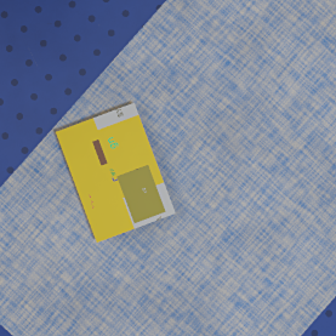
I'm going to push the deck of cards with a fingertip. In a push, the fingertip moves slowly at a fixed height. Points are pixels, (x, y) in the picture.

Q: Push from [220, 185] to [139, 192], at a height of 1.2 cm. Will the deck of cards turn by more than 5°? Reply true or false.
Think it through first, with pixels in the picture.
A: In the picture, it goes mostly left.
The center of mass is at [116, 172].
The push's line passes below the center of mass.
Pushing left, below the center of mass, turns it clockwise.
Answer: true
